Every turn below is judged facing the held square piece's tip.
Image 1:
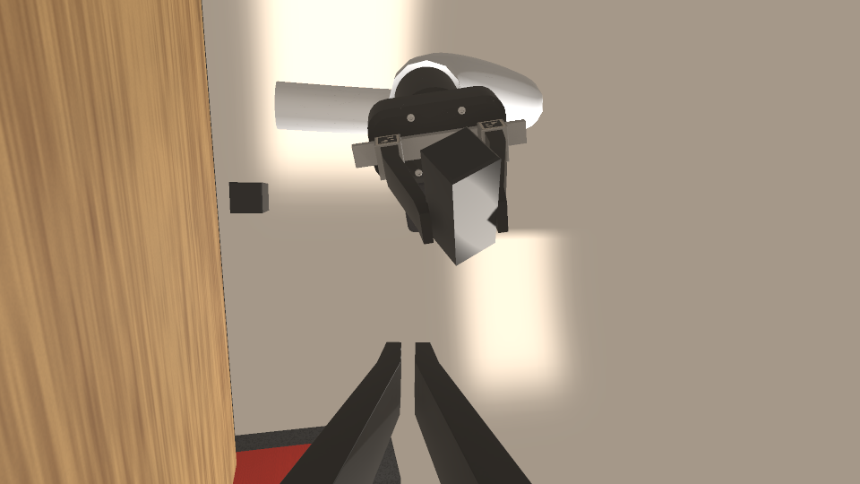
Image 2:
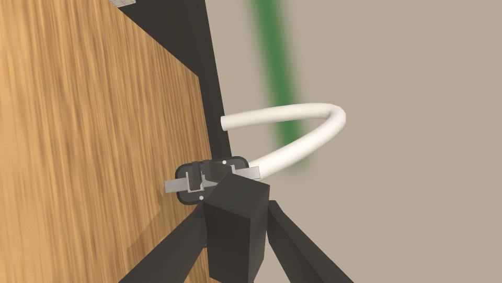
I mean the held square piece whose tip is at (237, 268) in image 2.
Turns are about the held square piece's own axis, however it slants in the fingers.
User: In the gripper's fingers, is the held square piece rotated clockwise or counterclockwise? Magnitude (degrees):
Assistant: counterclockwise, 25°

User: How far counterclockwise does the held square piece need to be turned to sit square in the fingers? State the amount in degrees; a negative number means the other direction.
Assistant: -25
